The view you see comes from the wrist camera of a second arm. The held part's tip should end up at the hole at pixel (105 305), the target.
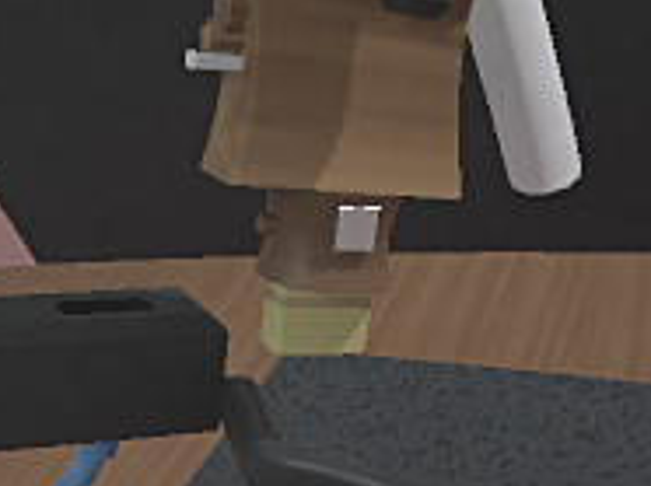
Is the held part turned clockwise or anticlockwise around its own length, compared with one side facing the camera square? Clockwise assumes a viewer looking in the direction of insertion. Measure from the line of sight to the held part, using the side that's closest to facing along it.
Anticlockwise

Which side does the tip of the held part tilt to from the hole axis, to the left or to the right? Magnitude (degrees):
1 degree left

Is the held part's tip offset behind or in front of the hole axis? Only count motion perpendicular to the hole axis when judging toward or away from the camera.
In front

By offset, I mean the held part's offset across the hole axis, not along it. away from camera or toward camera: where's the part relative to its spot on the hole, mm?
toward camera, 14.3 mm

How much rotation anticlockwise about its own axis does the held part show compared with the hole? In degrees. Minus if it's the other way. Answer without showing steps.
-5

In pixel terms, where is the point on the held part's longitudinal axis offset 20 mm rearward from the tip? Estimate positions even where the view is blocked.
(332, 199)

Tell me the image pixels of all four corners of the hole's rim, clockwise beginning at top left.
(53, 302), (143, 297), (157, 310), (63, 315)

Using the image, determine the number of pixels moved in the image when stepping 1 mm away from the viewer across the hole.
2.2

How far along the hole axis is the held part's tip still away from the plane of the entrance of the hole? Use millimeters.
1.6 mm

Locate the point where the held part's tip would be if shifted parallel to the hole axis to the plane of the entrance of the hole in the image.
(310, 357)

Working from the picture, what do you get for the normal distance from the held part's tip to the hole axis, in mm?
33.3
